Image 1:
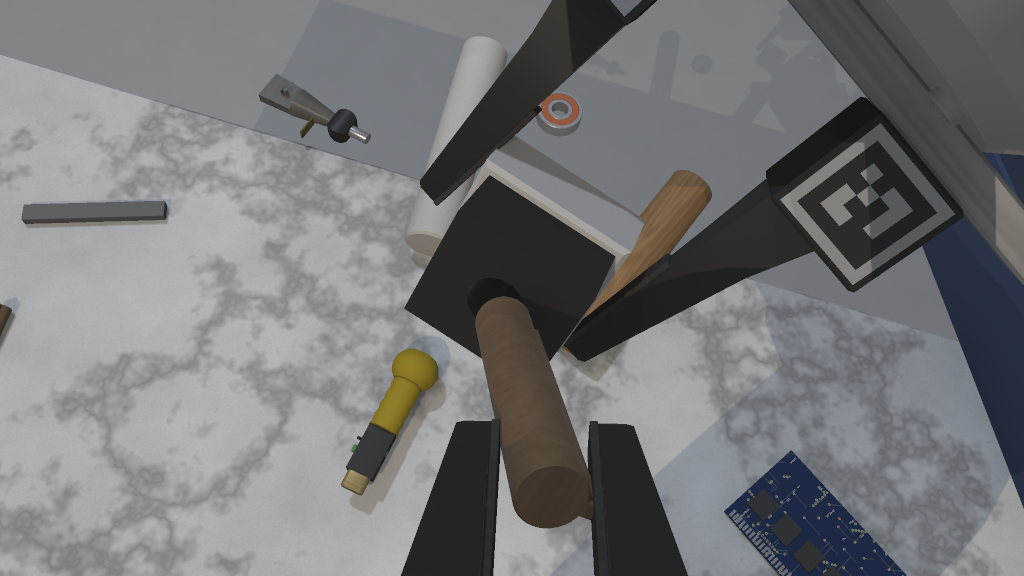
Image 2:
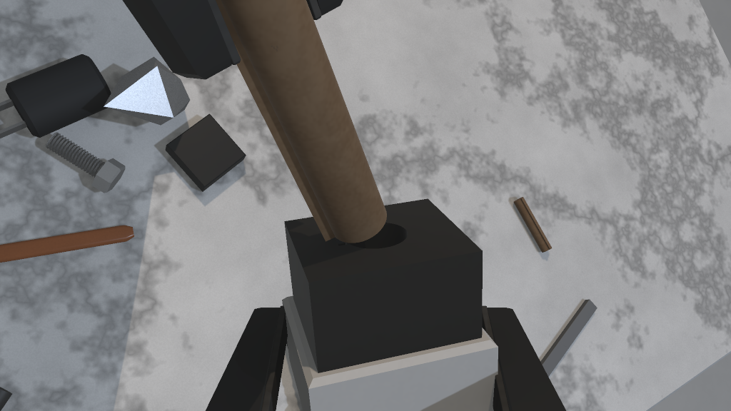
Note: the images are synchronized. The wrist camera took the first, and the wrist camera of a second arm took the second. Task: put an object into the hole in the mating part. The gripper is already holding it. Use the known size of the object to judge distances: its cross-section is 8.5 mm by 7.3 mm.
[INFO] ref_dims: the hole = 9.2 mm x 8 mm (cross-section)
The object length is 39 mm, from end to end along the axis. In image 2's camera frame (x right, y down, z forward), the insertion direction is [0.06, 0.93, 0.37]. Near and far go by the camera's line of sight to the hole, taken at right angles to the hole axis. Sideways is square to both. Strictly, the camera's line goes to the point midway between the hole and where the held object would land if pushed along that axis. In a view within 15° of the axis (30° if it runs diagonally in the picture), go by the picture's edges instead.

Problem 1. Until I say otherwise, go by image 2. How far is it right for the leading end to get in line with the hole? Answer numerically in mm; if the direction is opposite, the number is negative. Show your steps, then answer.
Leading end at (359,221), hole at (376,235)
Gap along the axis ≈ 2.1 mm
Pushed straight in, it lands at (360,237)
Its miss has a component of 16.0 px left
Scale that way ≈ 7.89 px/mm
Offset = 16.0 / 7.89 = 2.0 mm
So: 2.0
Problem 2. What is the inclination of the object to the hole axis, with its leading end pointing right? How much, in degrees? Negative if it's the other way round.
13
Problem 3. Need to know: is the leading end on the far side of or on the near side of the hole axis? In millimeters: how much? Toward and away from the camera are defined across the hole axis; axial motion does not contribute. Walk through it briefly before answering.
Image 2: leading end at (359,221), hole at (376,235)
Image 1: leading end at (502,321), hole at (495,304)
Let g be the gap along the axis, d the offset away from image 2's camera, and s the offset to the right in image 2
s ≈ -2.0 mm
In image 2 it looks 1.8 mm out along the axis: 0.91 g + 0.41 d + 0.01 s = 1.8
In image 1 it looks 1.4 mm out along the axis: 0.6 g + 0.78 d - 0.18 s = 1.4
Solving: g = 2.1 mm, d = -0.3 mm
So: 0.3 mm to the near side
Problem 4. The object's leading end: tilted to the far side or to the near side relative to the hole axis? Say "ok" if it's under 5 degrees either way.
Far side
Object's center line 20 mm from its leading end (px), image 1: (523,396)
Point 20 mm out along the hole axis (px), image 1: (438,390)
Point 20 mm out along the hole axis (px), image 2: (366,77)
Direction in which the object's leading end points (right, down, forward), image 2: [0.27, 0.67, 0.69]
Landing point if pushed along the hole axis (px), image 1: (507,313)
